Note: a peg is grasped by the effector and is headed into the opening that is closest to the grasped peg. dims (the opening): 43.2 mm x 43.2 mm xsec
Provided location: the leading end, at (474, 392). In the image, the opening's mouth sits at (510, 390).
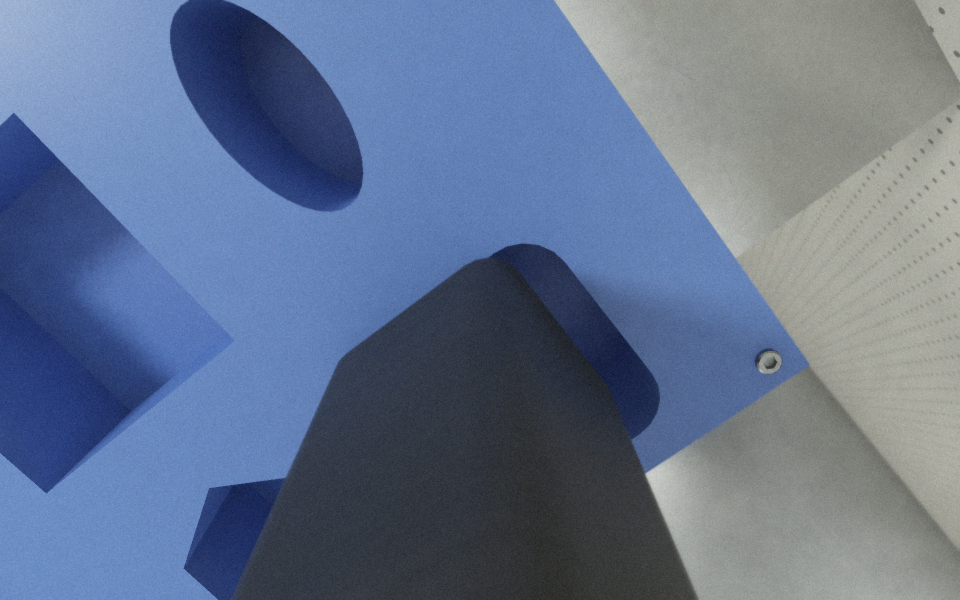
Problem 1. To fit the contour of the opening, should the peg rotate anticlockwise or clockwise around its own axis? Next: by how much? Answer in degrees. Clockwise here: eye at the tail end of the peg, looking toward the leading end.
Anticlockwise, 1.1 deg
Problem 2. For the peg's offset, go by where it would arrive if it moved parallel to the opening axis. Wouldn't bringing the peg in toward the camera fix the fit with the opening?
No
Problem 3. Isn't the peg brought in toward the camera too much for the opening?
Yes
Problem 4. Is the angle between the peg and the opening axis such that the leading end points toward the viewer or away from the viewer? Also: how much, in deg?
Toward, 0.7 deg
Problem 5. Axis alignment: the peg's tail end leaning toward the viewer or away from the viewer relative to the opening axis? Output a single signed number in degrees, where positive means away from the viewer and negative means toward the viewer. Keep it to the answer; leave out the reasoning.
0.7
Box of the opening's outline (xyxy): [338, 222, 678, 535]
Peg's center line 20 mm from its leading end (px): (474, 452)
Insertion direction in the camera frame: [-0.01, -0.30, 0.95]
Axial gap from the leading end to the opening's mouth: 1.7 mm
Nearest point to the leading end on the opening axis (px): (510, 394)
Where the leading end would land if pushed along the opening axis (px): (474, 388)
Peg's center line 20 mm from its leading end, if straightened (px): (473, 451)
